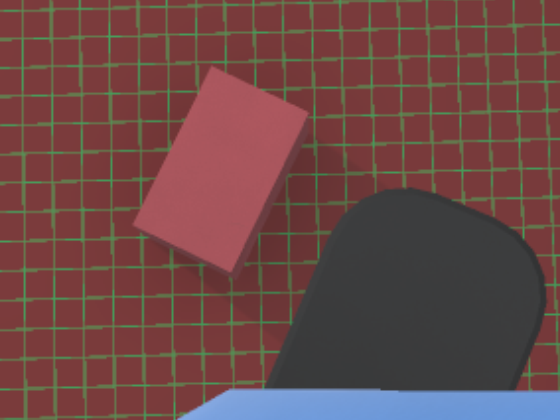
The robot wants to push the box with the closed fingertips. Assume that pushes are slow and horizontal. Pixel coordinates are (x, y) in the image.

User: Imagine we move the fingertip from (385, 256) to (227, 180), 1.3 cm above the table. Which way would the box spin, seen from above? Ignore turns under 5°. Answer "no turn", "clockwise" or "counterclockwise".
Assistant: no turn
